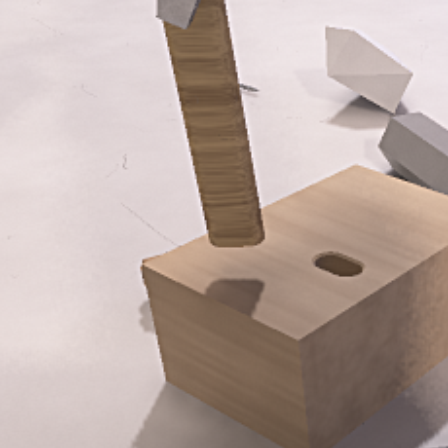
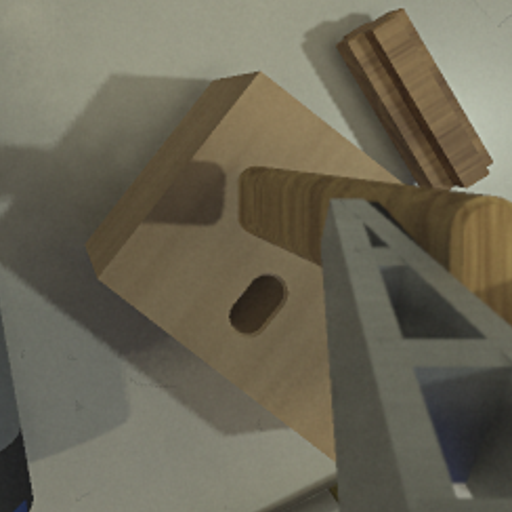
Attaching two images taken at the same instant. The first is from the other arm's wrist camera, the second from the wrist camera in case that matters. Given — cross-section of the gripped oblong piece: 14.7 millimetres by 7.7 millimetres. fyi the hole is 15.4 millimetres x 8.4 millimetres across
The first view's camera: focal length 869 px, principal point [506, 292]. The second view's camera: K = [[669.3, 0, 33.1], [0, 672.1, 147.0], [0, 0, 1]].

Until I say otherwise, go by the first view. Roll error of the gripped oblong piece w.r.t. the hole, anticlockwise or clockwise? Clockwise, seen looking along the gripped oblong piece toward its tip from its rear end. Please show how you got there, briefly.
Across its tip, its midline runs from [213, 242] to [262, 240]
Matched to the hole, that would run from [221, 234] to [254, 248]
So it's rolled about 38° anticlockwise
=> anticlockwise
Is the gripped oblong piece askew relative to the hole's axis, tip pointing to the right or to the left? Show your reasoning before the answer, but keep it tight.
Tip at [238, 241]
50 mm back along its center line: [203, 60]
If it were straight, that would be at [212, 58]
The difference has a component of 9.1 px to the left
At about 4.38 px/mm, that's 9.1 / 4.38 = 2.1 mm
Its rear end leans asin(2.1 / 50) = 2° that way, so its tip points to the right
=> right
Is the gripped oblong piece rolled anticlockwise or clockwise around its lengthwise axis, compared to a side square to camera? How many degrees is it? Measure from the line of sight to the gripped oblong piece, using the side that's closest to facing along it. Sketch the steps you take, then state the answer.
Across its tip, its midline runs from [213, 242] to [262, 240]
Square to the camera, that would run from [213, 245] to [262, 237]
So it's rolled about 16° clockwise
=> 16° clockwise
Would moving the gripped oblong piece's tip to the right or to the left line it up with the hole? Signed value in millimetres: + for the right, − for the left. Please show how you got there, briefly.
Tip at [238, 241], hole at [338, 264]
Gap along the axis ≈ 9.5 mm
Pushed straight in, it lands at [242, 271]
Its miss has a component of 96.2 px to the left
Scale that way ≈ 3.68 px/mm
Offset = 96.2 / 3.68 = 26.1 mm
=> +26.1
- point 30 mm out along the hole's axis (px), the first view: [331, 166]
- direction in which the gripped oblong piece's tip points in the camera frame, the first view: [0.00, 0.83, 0.55]
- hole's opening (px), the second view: [257, 305]
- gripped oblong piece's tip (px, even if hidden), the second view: [254, 199]
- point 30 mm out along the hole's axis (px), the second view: [310, 351]
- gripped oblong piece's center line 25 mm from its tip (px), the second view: [297, 212]
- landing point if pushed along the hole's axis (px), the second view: [241, 194]
